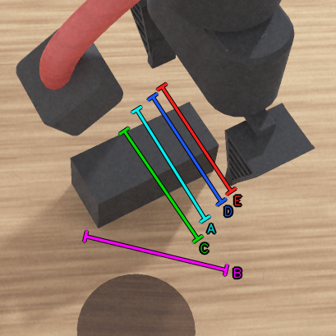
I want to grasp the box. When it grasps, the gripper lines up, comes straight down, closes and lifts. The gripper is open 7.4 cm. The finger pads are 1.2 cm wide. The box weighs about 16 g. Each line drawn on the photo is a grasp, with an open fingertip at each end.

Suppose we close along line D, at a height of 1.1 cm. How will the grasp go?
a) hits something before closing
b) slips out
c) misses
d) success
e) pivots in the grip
d
